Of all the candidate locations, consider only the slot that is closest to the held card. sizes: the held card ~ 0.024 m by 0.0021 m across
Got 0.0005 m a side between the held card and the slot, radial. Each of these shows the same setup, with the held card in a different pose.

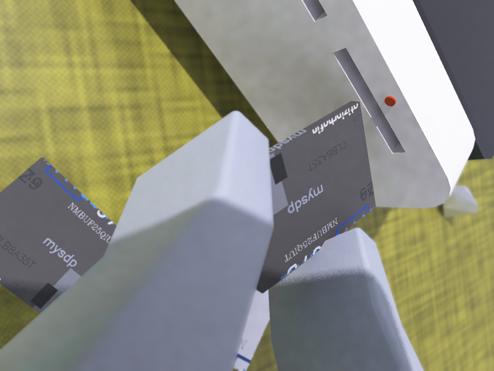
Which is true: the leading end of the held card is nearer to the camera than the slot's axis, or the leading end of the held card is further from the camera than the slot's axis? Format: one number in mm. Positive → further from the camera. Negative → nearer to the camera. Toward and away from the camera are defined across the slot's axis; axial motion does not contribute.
7.8

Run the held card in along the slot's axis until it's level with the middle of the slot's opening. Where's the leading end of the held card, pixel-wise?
(375, 140)

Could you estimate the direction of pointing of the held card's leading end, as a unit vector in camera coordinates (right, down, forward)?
[0.79, -0.47, 0.39]

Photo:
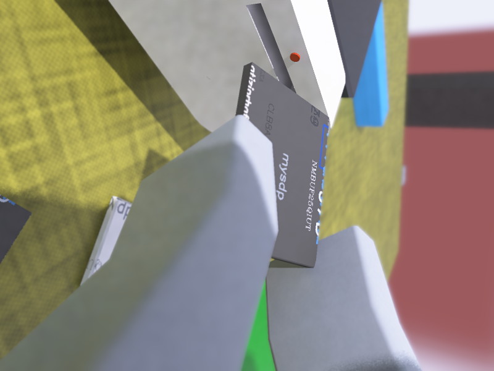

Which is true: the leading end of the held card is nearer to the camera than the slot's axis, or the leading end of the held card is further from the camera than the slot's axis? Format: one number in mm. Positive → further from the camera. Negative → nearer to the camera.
0.2

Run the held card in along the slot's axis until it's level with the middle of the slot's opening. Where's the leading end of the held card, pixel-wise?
(299, 68)

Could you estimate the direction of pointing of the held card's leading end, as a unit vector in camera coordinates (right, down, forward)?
[0.15, -0.95, 0.28]

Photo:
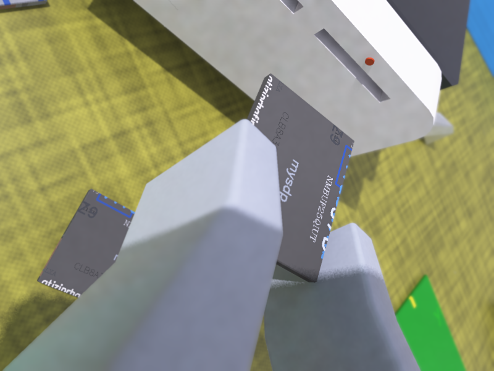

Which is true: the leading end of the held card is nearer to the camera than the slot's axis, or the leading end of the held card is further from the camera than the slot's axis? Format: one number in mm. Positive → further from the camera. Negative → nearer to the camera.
-4.0

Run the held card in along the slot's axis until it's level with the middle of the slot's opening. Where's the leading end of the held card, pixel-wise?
(332, 49)

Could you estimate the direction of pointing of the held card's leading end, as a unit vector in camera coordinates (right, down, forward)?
[0.33, -0.85, 0.41]

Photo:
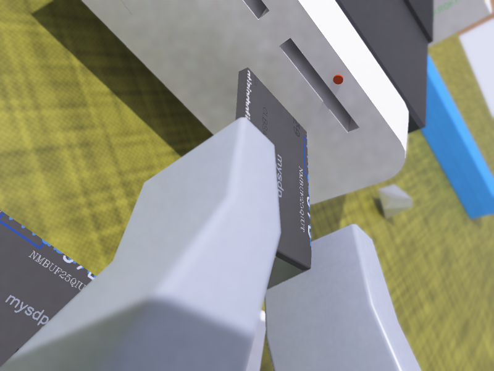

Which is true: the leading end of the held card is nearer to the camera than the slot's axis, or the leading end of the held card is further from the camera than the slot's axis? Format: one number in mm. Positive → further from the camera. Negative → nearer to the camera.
3.3

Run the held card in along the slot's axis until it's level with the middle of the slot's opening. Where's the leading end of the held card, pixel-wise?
(283, 88)

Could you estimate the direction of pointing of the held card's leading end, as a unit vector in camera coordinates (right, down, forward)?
[0.04, -0.88, 0.47]

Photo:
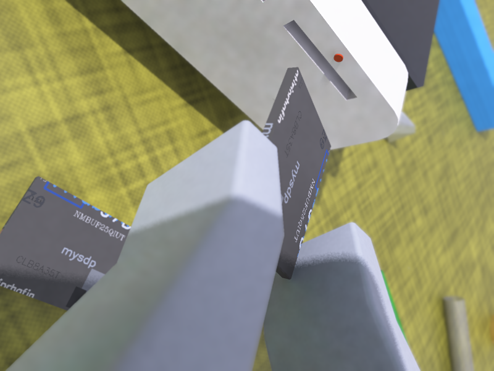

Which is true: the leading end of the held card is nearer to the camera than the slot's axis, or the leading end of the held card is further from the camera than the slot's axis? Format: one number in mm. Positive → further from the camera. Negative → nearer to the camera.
-1.5

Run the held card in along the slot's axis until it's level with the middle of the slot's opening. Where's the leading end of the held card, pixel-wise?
(328, 60)

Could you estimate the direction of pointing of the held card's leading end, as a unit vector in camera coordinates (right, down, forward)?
[0.34, -0.85, 0.41]

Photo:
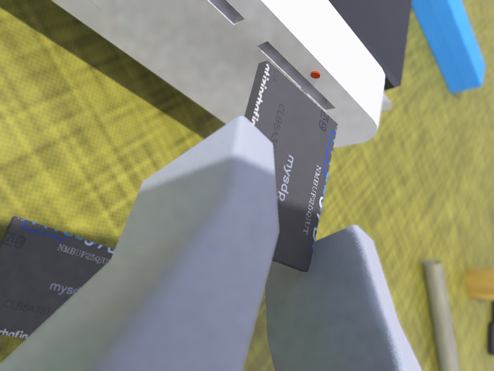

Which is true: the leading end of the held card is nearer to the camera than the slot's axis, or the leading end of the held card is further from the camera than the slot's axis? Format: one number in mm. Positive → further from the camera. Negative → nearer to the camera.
-6.2

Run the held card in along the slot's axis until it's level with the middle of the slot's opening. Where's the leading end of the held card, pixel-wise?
(309, 62)

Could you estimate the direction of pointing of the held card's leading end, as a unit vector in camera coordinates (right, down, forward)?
[0.24, -0.93, 0.27]

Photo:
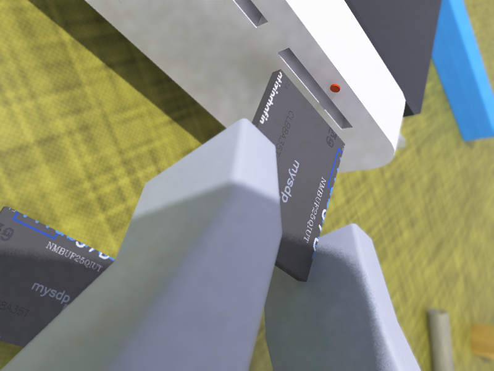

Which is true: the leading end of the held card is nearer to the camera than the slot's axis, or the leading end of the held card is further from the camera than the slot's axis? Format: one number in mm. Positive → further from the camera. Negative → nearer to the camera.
0.0

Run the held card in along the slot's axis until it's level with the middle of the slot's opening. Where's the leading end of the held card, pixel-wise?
(317, 92)

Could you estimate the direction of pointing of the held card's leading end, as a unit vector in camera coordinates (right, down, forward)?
[0.33, -0.85, 0.41]

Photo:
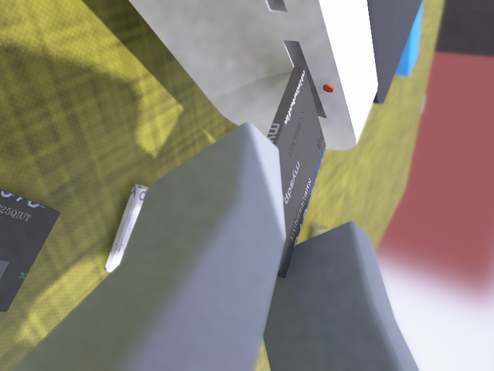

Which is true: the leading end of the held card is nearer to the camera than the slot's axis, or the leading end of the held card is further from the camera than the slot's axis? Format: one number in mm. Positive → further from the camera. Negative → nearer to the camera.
5.2

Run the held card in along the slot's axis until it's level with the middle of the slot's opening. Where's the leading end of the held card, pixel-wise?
(315, 101)

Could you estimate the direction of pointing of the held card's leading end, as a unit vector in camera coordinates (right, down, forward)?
[0.33, -0.85, 0.41]
